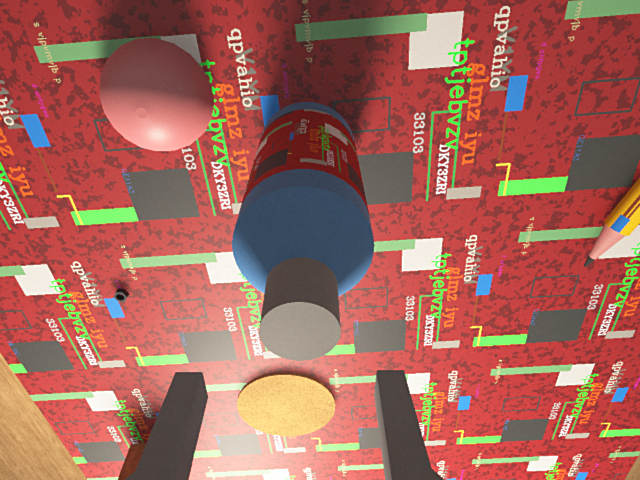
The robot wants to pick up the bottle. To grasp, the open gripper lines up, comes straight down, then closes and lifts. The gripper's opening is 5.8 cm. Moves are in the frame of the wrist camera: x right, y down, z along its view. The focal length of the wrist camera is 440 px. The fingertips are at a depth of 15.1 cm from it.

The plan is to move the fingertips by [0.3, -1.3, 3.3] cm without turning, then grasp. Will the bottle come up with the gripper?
No

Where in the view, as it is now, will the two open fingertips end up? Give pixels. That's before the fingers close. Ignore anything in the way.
[233, 328] and [372, 327]
